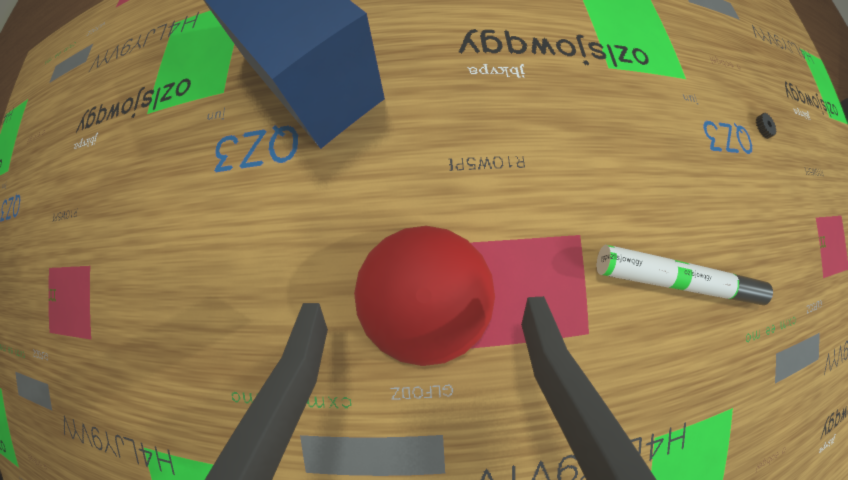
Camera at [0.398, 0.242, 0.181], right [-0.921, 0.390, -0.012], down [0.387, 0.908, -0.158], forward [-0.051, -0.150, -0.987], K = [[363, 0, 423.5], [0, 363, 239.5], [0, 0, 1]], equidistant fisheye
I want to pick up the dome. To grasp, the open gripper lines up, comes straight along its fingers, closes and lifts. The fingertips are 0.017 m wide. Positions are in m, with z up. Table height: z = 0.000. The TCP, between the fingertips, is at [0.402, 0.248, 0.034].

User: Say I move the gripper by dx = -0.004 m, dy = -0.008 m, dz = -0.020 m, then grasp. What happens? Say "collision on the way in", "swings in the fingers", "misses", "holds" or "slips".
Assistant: holds

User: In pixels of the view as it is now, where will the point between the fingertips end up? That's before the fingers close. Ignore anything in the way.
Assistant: [425, 294]

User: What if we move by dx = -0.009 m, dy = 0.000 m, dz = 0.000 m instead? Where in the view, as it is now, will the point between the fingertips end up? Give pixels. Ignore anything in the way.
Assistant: [443, 307]
